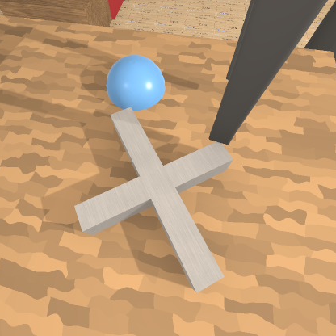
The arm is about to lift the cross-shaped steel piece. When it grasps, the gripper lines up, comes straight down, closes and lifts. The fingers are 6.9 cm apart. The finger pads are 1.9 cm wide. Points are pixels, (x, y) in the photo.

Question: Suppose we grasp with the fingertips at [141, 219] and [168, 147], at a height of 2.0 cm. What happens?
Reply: It's held firmly, and lifts cleanly.
